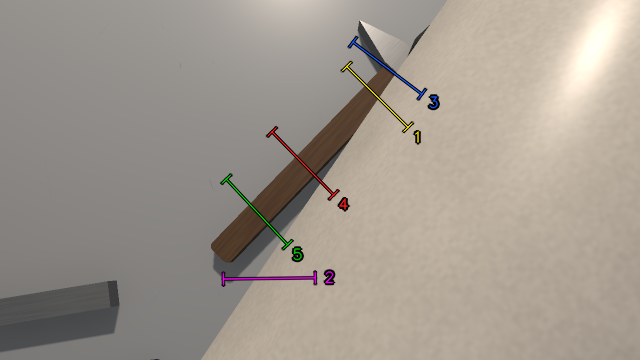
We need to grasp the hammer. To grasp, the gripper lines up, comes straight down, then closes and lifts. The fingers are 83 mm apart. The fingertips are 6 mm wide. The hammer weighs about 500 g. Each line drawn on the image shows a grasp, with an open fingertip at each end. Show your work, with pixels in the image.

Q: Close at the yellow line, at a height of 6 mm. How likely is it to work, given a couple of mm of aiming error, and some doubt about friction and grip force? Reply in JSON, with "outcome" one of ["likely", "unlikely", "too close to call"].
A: Open fingertips: (346, 66) and (408, 127)
Way in: clear.
The fingers overlap it by 14 mm from their tips.
Width at the pads: 23 mm
Once gripped, the pads press on it head-on.
Weight: about 500 g
Center of mass: (393, 80), 20 mm horizontally from the middle of where it's gripped
The pads can hold that.
Answer: {"outcome": "likely"}
